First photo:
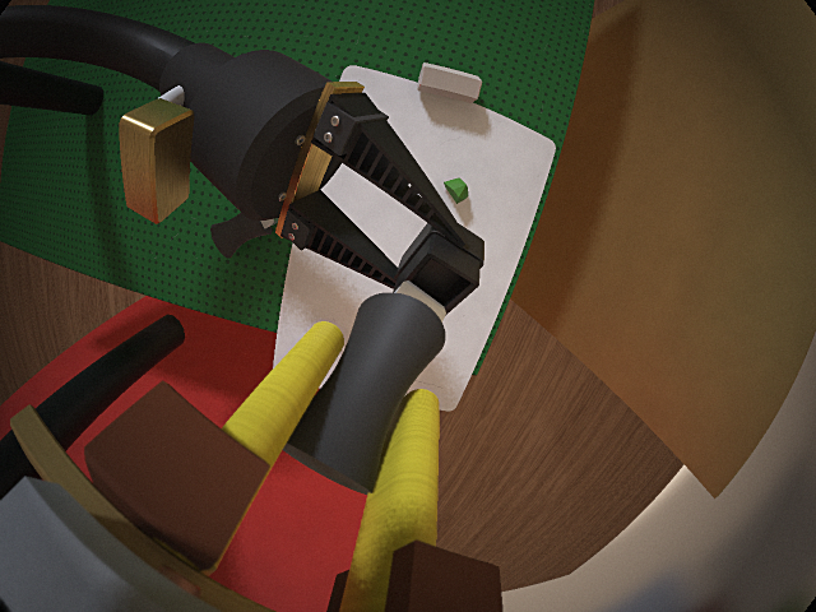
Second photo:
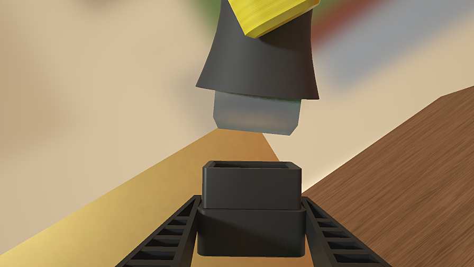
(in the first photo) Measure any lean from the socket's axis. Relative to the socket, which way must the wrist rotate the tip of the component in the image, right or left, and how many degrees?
Left, 11 degrees
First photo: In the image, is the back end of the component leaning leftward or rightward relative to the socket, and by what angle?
Leftward, 11°
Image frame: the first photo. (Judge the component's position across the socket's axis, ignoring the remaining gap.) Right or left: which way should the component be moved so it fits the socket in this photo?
right
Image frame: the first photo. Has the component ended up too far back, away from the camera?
No
